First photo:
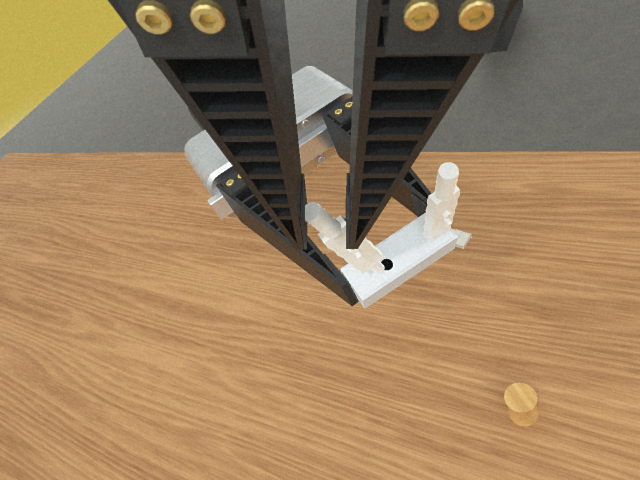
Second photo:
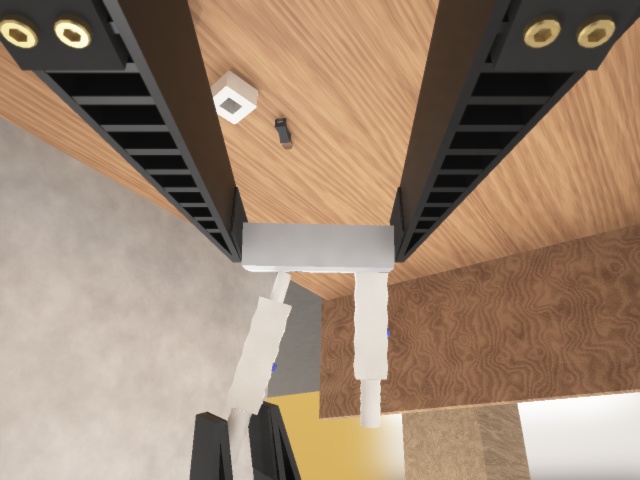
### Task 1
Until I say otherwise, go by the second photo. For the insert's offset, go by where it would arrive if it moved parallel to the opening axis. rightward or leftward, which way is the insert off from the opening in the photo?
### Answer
leftward

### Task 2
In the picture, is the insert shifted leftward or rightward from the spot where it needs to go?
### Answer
It's shifted leftward.

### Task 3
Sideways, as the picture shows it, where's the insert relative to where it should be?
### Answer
Too far left

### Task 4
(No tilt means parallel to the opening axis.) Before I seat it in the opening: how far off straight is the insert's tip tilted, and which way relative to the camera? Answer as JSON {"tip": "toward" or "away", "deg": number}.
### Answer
{"tip": "away", "deg": 10}

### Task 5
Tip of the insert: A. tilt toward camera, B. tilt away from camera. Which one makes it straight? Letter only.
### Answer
A

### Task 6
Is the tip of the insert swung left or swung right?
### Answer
It's swung right.

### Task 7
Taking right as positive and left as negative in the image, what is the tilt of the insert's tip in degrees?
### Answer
16°
